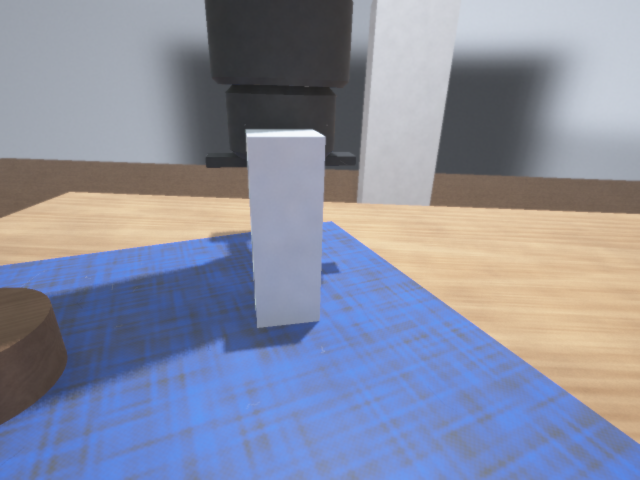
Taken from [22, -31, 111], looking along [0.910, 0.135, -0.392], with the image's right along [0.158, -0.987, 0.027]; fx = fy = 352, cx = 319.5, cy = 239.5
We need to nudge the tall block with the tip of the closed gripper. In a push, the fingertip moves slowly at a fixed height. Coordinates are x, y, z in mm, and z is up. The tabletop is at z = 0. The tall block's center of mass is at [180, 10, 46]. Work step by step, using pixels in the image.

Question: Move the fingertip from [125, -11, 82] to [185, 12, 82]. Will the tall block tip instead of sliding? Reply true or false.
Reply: Center of mass: [284, 230]
Path: [306, 193] to [282, 156]
The push is 82 mm up, and the edge of the base is 14 mm past the center of mass.
Tipping takes table friction over about 0.2, and most tables have more.
Answer: true
